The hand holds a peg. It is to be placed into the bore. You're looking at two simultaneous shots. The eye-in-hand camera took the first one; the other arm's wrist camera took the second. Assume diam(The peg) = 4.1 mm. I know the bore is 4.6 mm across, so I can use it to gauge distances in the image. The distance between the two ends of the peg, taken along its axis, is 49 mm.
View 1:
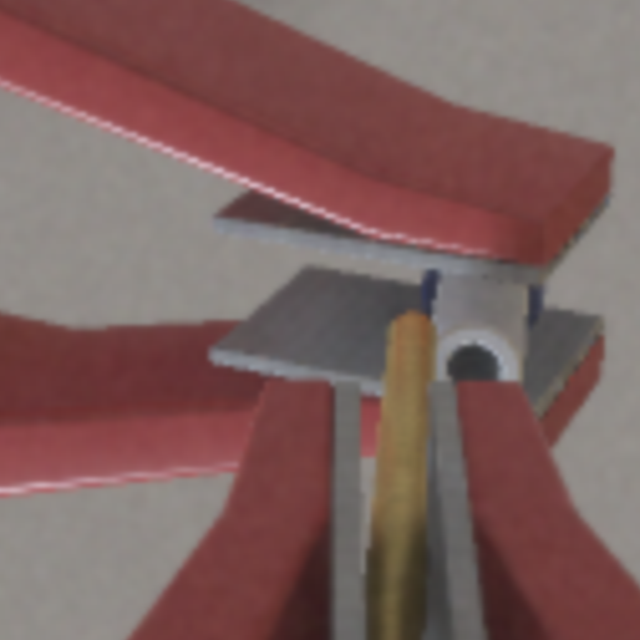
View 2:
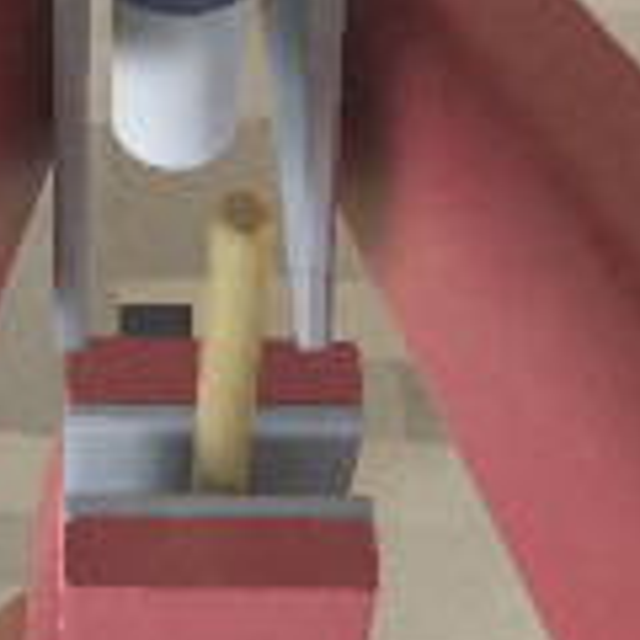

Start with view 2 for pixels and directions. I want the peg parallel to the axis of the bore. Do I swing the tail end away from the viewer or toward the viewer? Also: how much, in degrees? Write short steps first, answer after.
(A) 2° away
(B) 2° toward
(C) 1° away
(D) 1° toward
Tip at [244, 213]
30 mm back along its center line: [221, 450]
If it were straight, that would be at [229, 469]
The difference has a component of 18.2 px away from the viewer
At about 13.71 px/mm, that's 18.2 / 13.71 = 1.3 mm
Its tail end leans asin(1.3 / 30) = 2° that way, so its tip points toward the viewer
Final answer: B

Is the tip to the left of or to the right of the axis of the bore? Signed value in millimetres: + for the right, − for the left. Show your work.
Tip at [244, 213], bore at [175, 117]
Gap along the axis ≈ 3.0 mm
Pushed straight in, it lands at [246, 183]
Its miss has a component of 74.2 px to the right
Scale that way ≈ 15.57 px/mm
Offset = 74.2 / 15.57 = 4.8 mm
Final answer: 4.8

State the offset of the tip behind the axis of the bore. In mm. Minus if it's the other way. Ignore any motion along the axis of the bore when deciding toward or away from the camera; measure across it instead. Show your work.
View 2: tip at [244, 213], bore at [175, 117]
View 1: tip at [413, 333], bore at [473, 370]
Let g be the gap along the axis, d the offset away from view 2's camera, and s the offset to the right in view 2
s ≈ 4.8 mm
In view 2 it looks 5.6 mm out along the axis: 0.6 g - 0.8 d + 0.02 s = 5.6
In view 1 it looks -5.2 mm across the axis (right is positive): 0.99 d - 0.15 s = -5.2
Solving: g = 3.1 mm, d = -4.5 mm
Final answer: -4.5
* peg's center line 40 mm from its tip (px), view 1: [393, 606]
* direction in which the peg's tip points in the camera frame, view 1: [0.07, -0.26, 0.96]
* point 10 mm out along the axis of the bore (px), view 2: [172, 211]
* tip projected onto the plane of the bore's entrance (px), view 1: [416, 318]
